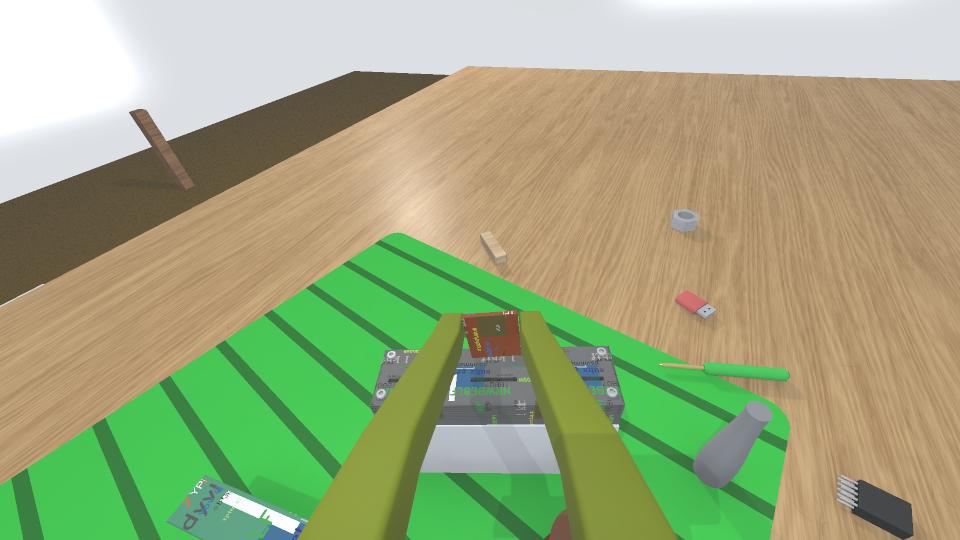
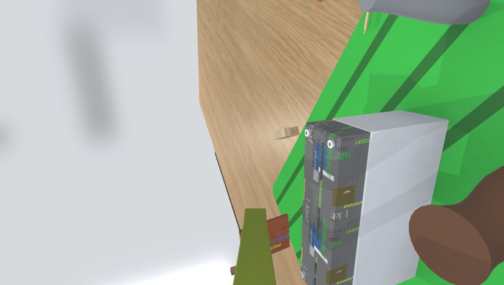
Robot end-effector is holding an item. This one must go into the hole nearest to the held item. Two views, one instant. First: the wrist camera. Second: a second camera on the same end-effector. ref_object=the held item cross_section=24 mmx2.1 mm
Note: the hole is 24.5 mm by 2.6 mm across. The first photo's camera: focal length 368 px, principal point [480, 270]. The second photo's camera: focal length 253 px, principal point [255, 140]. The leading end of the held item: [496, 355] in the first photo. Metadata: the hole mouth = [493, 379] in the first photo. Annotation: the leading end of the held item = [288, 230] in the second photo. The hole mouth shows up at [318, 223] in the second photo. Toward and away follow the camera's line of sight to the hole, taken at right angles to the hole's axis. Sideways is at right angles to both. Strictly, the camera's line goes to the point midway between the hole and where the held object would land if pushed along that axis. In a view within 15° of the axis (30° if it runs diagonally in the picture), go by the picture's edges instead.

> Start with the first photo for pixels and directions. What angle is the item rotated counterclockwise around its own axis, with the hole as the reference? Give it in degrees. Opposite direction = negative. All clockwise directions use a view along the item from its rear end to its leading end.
1
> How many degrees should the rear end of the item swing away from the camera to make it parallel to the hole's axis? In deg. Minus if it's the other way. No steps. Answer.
4
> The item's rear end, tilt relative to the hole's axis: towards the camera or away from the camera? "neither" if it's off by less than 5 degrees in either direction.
neither
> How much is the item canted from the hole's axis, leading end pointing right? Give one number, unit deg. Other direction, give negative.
3
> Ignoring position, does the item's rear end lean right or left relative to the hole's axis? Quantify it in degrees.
Left, 3 degrees
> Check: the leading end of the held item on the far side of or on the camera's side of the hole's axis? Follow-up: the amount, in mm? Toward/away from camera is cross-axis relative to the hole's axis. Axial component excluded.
Camera's side, 1.6 mm
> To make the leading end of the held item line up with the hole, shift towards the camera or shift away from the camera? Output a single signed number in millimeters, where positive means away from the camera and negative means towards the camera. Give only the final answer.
1.6
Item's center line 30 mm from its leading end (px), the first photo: [489, 316]
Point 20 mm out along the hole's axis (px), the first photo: [491, 356]
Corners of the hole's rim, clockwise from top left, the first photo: [470, 377], [516, 377], [516, 381], [470, 381]
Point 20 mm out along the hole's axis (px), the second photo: [291, 231]
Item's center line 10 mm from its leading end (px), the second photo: [274, 235]
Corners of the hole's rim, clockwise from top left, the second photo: [318, 206], [320, 209], [318, 240], [316, 237]
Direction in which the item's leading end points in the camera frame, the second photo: [0.91, -0.20, 0.37]
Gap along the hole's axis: 23.2 mm
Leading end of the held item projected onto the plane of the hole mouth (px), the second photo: [319, 221]
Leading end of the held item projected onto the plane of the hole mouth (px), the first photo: [498, 381]
